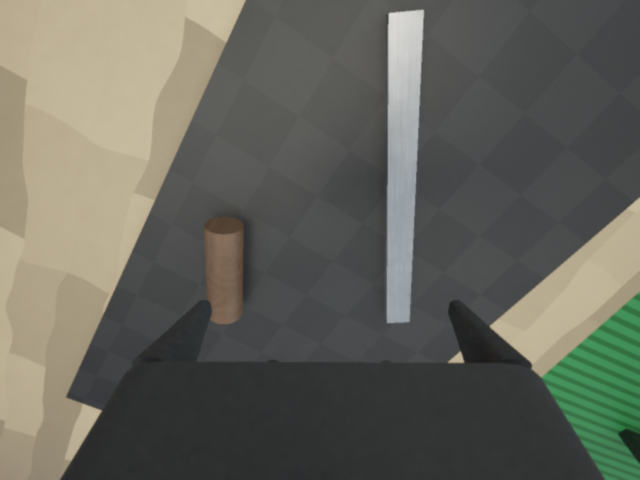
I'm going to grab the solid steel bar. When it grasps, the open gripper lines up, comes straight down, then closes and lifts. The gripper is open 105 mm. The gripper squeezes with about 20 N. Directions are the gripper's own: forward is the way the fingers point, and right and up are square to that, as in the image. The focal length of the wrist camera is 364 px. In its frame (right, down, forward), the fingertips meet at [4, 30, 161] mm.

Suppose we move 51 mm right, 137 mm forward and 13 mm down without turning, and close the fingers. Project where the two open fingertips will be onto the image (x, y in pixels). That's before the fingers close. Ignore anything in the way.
[326, 208] and [460, 207]

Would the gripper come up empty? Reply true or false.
false

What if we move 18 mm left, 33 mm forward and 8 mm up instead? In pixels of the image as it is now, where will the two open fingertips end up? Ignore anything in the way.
[192, 253] and [397, 252]

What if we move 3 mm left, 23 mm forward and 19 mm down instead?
[223, 307] and [424, 307]

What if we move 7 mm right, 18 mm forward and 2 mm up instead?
[235, 280] and [453, 280]

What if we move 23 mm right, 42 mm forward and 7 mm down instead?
[276, 268] and [467, 268]
